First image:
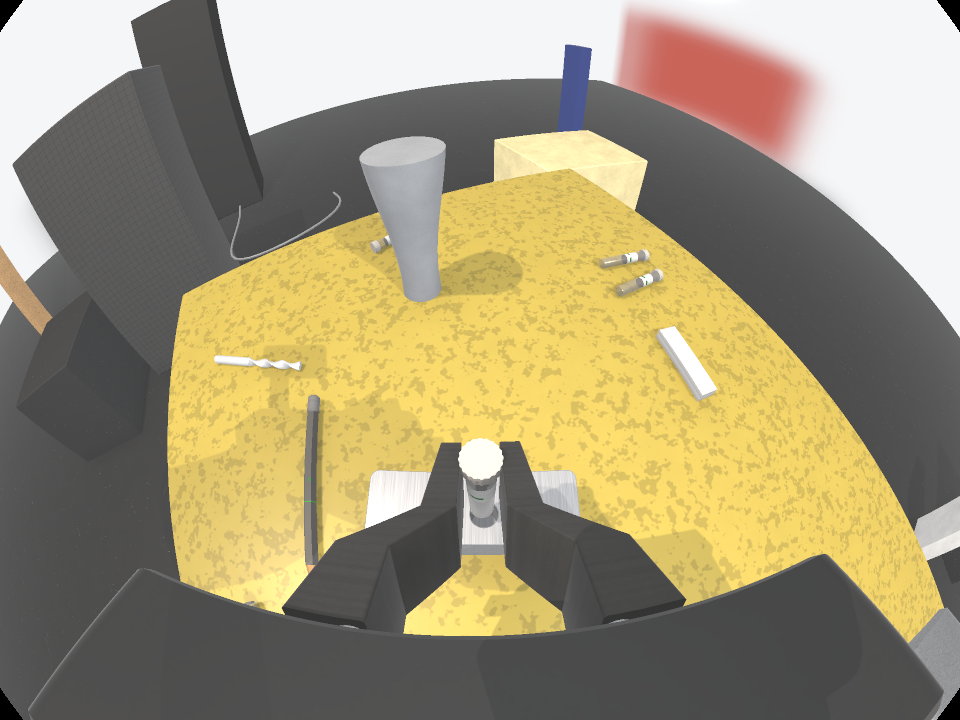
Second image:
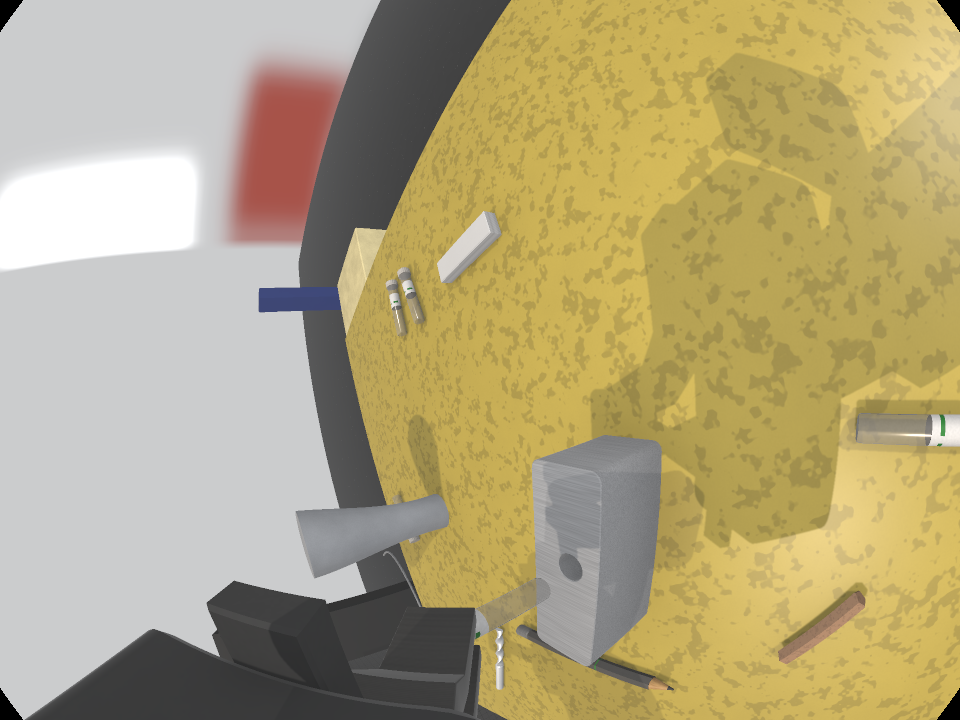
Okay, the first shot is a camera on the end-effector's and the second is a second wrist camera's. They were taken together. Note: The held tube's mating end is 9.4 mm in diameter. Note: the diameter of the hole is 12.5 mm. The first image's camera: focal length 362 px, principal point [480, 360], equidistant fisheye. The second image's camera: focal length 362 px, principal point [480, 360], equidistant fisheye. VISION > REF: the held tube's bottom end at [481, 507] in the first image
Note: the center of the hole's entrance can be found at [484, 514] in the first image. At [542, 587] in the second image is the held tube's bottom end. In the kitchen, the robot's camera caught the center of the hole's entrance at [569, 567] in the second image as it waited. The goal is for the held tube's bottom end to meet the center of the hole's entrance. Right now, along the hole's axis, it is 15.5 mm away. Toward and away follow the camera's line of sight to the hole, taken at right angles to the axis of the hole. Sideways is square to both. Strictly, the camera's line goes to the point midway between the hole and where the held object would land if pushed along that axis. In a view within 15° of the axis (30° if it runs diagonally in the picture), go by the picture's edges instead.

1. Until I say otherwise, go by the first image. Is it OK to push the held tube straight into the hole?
Yes. It's lined up and straight, so guide it straight in.
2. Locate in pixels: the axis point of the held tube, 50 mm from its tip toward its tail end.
[481, 466]
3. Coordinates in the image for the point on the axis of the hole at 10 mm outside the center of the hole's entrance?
[484, 509]
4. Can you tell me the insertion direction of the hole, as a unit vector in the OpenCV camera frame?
[0.01, 0.60, 0.80]
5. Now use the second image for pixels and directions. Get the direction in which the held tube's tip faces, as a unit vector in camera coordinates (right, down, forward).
[0.81, -0.07, 0.58]
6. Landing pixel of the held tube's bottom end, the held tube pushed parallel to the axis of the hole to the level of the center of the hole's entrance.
[570, 570]
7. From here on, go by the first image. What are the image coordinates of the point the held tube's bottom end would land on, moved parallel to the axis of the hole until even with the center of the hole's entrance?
[481, 515]
